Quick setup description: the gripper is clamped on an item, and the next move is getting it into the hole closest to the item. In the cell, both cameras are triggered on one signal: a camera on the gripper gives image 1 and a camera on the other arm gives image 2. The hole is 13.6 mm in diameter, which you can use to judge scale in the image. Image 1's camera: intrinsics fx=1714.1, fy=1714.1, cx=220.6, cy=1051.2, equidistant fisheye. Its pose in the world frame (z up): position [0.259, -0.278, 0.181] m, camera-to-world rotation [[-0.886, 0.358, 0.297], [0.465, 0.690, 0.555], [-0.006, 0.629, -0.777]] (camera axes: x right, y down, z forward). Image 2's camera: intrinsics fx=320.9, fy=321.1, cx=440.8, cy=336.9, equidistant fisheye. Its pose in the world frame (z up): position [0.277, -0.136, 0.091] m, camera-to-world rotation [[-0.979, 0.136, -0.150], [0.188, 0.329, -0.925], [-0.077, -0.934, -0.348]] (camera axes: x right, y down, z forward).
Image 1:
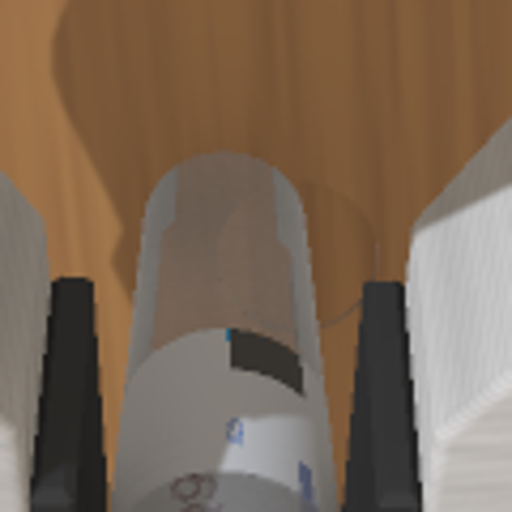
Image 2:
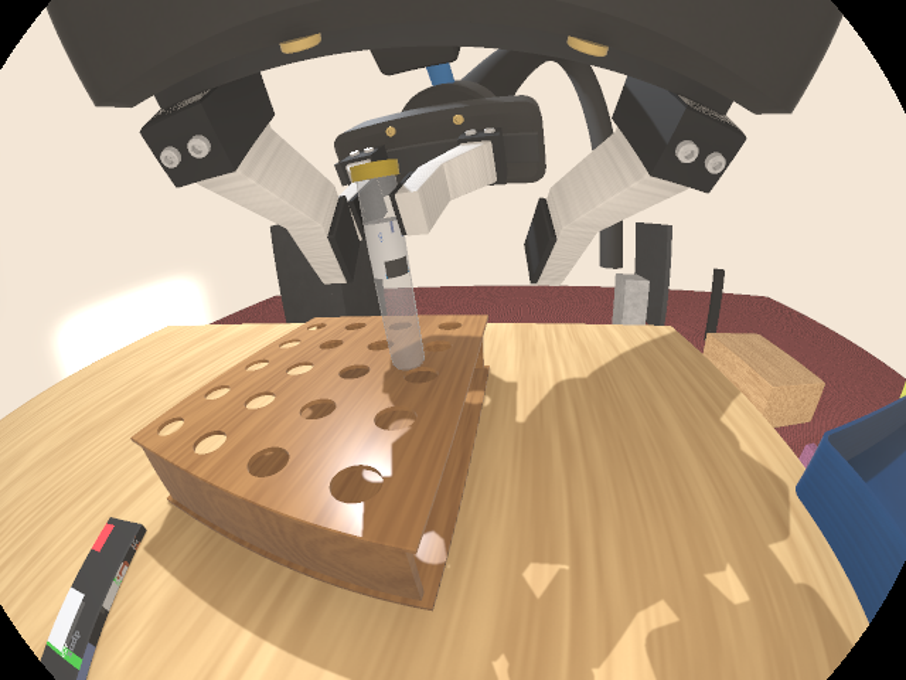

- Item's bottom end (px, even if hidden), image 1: (224, 221)
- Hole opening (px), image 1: (297, 257)
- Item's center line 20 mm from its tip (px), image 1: (224, 315)
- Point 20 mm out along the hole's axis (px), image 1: (306, 314)
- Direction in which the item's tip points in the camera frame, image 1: [0.00, -0.74, 0.67]
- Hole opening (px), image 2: (420, 374)
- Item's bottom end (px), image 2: (408, 361)
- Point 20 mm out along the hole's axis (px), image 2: (415, 325)
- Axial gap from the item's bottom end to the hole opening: 3.4 mm
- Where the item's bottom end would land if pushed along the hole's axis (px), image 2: (409, 369)
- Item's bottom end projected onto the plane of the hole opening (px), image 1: (224, 213)

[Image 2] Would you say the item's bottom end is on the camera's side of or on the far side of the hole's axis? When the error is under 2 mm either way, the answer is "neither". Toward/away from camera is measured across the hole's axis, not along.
Far side

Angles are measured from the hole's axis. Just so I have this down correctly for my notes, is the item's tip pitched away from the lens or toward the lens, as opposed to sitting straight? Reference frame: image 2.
Away

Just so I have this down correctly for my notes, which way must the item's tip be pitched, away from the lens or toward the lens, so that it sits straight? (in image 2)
Toward

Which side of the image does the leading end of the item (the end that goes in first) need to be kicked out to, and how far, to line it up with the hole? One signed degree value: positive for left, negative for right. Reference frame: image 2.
3.4°

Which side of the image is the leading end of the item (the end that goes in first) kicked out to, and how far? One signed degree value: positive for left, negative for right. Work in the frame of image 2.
-3.4°

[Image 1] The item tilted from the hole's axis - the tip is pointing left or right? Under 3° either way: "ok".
ok
